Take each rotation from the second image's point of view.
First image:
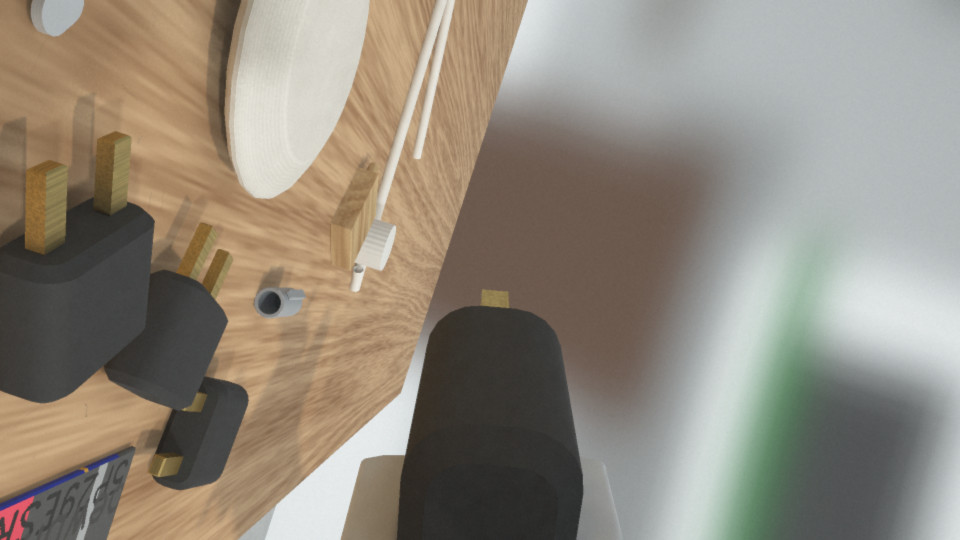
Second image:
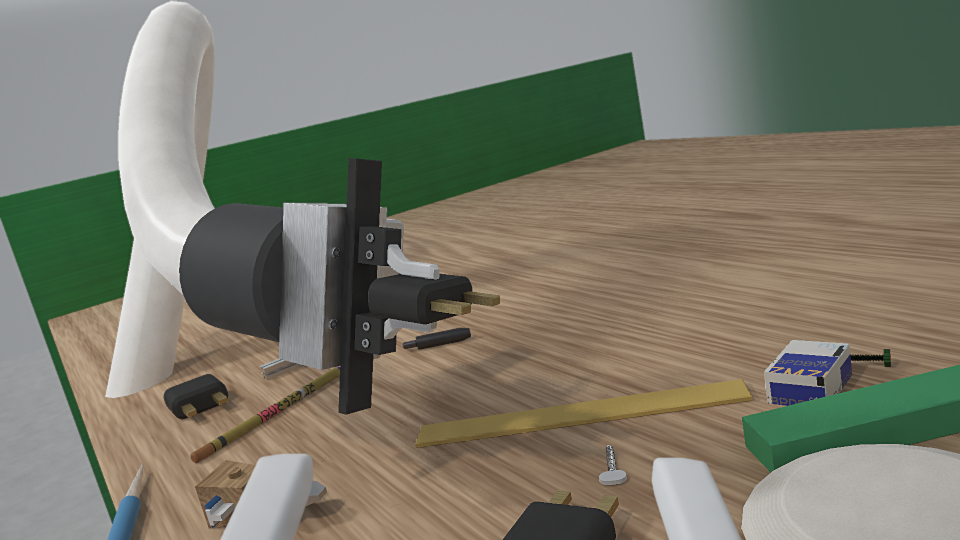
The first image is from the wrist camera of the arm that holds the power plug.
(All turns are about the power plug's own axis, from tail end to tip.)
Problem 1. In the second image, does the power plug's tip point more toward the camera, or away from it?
Toward
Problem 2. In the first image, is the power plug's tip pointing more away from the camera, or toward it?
Away
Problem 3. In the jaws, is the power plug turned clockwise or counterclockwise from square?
Counterclockwise
